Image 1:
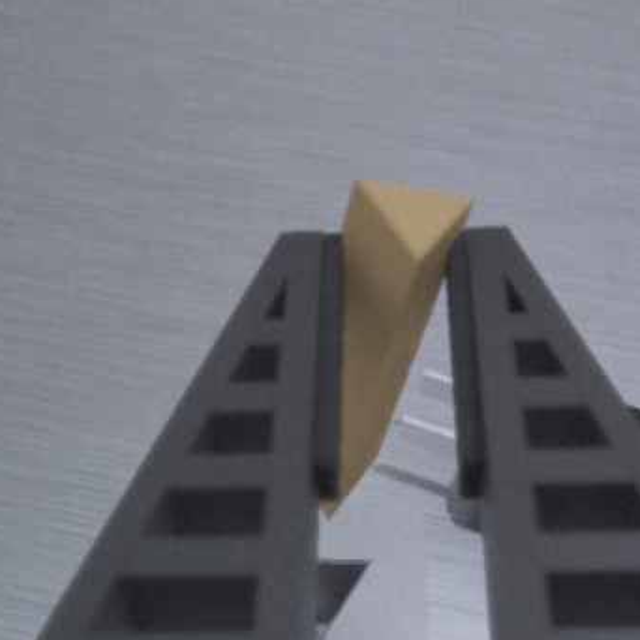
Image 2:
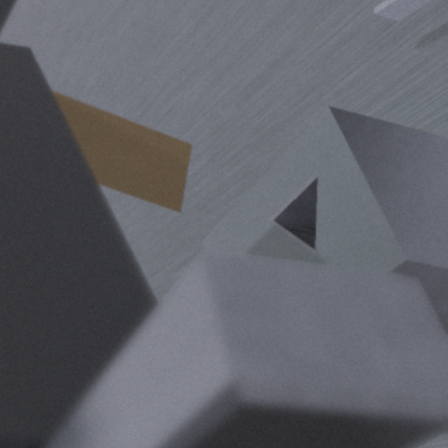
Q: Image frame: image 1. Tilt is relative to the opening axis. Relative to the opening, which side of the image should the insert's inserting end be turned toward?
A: Right

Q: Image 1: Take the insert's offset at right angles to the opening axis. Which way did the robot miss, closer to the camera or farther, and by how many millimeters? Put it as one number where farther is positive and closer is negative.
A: +2 mm
